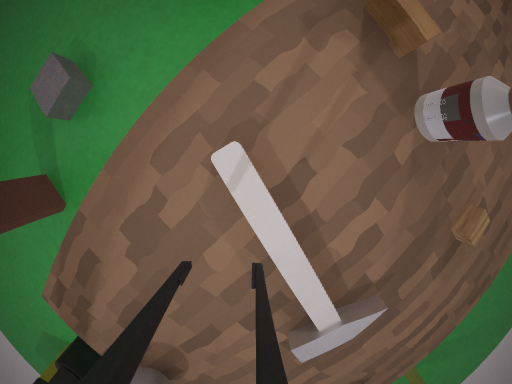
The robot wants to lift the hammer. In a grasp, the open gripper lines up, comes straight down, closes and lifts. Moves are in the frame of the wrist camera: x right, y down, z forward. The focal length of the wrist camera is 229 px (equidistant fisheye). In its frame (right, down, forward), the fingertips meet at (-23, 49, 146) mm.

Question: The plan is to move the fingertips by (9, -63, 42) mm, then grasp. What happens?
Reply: It swings in the fingers, since they grip too far from its center of mass.

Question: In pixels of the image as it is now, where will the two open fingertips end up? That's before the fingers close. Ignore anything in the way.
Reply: (215, 174) and (264, 174)

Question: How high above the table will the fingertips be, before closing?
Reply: 14 mm
